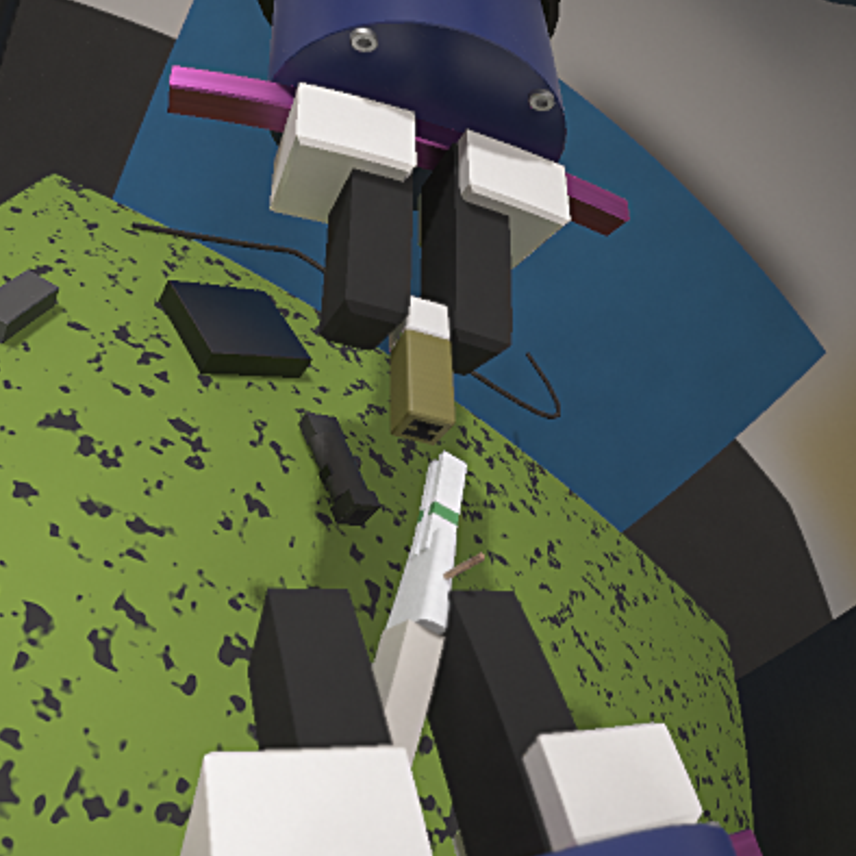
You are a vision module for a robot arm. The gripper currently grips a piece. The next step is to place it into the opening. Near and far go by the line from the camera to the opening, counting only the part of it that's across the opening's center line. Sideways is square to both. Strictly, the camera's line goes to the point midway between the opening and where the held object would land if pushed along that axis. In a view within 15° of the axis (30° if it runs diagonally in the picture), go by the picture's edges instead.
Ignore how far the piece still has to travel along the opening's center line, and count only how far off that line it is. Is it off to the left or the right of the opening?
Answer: right
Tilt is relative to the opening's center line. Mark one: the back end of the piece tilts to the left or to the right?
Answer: left
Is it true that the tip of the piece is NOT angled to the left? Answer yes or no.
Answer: yes
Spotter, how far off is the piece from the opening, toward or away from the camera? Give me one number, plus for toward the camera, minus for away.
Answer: -5.8 mm
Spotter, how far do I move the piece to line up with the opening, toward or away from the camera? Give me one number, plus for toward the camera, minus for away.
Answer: +5.8 mm
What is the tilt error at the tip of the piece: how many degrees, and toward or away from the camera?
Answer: 10° away from the camera
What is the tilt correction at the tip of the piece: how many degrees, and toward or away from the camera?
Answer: 10° toward the camera
